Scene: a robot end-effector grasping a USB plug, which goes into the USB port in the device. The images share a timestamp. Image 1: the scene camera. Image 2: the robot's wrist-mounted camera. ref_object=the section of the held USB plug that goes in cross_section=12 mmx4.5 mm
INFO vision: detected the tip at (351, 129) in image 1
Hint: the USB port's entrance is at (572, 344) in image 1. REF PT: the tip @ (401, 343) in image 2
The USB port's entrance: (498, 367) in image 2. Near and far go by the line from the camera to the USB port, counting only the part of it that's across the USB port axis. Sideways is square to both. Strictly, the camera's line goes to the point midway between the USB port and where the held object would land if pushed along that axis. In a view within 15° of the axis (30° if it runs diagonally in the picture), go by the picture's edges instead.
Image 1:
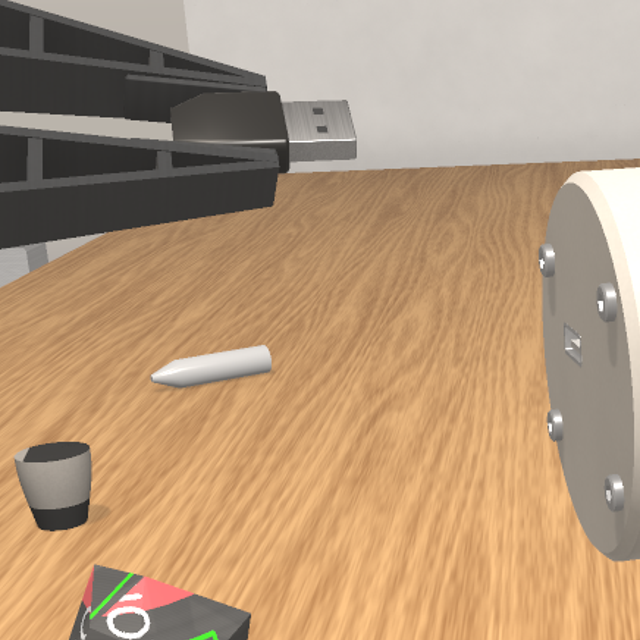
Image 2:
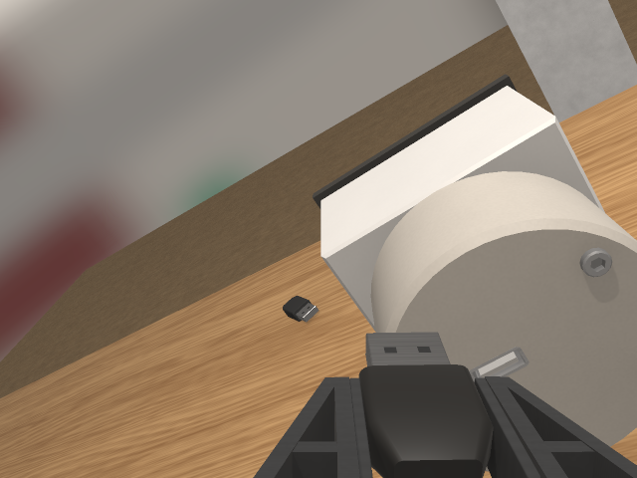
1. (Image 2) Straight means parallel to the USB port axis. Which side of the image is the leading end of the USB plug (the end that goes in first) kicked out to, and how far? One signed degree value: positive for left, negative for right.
2°
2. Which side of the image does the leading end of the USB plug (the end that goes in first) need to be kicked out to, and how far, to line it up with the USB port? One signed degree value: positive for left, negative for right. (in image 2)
-2°
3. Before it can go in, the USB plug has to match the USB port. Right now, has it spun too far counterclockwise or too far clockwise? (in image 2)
clockwise
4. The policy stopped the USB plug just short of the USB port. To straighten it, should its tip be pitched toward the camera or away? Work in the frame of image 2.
Its tip should be pitched toward the camera.
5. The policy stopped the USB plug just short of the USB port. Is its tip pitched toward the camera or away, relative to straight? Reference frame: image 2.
Its tip is pitched away from the camera.
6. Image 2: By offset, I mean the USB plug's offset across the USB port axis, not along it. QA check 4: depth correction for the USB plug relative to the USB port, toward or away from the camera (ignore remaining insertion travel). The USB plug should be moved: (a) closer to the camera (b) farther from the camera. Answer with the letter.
b
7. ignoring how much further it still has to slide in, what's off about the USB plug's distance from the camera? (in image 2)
it's too close
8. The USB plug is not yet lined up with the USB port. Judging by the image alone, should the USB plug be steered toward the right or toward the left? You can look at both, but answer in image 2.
Toward the right
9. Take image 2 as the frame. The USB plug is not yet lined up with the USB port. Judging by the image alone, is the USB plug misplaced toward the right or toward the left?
Toward the left
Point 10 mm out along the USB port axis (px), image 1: (521, 349)
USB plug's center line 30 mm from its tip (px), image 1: (179, 135)
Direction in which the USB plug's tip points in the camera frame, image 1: [0.95, -0.09, 0.29]
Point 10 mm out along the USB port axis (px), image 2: (510, 393)
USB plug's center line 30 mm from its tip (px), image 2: (436, 470)
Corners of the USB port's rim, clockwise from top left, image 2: (471, 372), (517, 349), (526, 363), (480, 386)
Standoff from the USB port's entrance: 37.3 mm
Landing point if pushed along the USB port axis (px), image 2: (381, 250)
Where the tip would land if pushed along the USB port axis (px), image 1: (553, 117)
